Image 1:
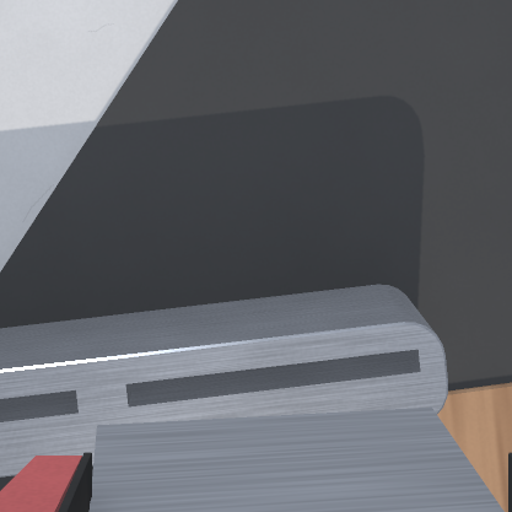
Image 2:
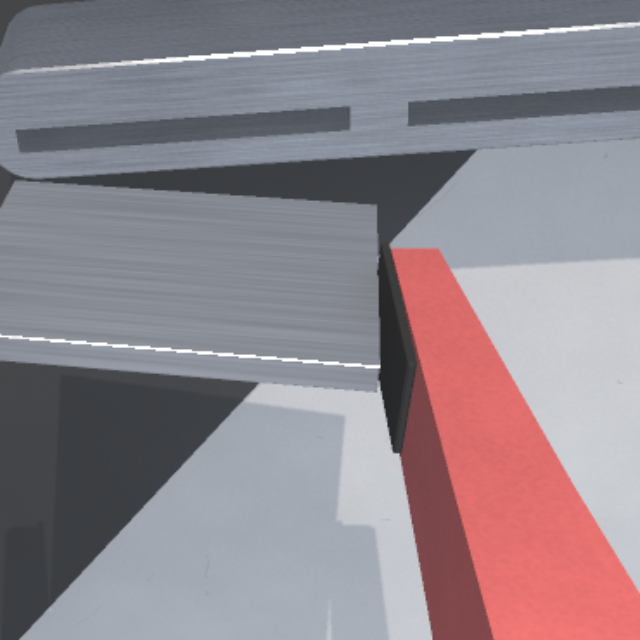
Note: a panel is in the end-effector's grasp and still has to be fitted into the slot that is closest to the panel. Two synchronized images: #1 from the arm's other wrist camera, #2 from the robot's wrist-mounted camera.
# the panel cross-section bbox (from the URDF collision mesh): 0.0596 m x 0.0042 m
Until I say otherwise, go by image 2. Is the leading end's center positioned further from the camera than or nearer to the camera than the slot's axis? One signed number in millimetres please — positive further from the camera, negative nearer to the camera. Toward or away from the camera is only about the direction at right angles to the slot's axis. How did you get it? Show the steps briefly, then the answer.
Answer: Image 2: leading end at (192, 203), slot at (181, 130)
Image 1: leading end at (268, 426), slot at (274, 378)
Let g be the gap along the axis, d the offset away from image 2's camera, and s the offset to the right in image 2
s ≈ 2.8 mm
In image 2 it looks 11.7 mm out along the axis: 0.46 g + 0.89 d - 0.01 s = 11.7
In image 1 it looks 7.8 mm out along the axis: 0.35 g - 0.91 d - 0.2 s = 7.8
Solving: g = 24.8 mm, d = 0.4 mm
=> +0.4
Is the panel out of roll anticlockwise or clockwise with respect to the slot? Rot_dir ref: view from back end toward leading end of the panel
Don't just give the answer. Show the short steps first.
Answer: Across its leading end, its midline runs from (15, 191) to (375, 216)
Matched to the slot, that would run from (17, 208) to (376, 198)
So it's rolled about 6° clockwise
=> clockwise
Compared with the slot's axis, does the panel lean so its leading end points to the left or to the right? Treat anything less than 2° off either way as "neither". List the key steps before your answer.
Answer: Leading end at (192, 203)
30 mm back along its center line: (170, 296)
If it were straight, that would be at (187, 308)
The difference has a component of 17.9 px to the left
At about 6.86 px/mm, that's 17.9 / 6.86 = 2.6 mm
Its back end leans asin(2.6 / 30) = 5° that way, so its leading end points to the right
=> right
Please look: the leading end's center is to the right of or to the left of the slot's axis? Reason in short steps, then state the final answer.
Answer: Leading end at (192, 203), slot at (181, 130)
Gap along the axis ≈ 24.7 mm
Pushed straight in, it lands at (196, 133)
Its miss has a component of 15.3 px to the right
Scale that way ≈ 5.55 px/mm
Offset = 15.3 / 5.55 = 2.8 mm
=> right
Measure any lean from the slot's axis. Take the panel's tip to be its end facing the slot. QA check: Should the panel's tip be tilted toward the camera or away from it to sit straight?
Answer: The tip should be tilted 4° toward the camera.
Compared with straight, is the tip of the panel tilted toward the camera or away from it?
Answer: The tip is tilted 4° away from the camera.
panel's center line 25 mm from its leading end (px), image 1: (292, 508)
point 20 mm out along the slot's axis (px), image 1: (281, 418)
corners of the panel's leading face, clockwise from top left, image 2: (15, 179), (376, 204), (374, 227), (16, 202)
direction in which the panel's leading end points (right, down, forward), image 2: [0.14, -0.55, 0.83]
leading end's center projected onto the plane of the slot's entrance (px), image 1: (260, 375)
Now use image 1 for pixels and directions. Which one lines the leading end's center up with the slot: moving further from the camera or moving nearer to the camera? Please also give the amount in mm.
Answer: further, 0.9 mm
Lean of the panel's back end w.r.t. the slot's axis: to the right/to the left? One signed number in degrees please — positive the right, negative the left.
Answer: +4
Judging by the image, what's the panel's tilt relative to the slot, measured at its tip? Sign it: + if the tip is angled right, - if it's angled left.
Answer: -4°
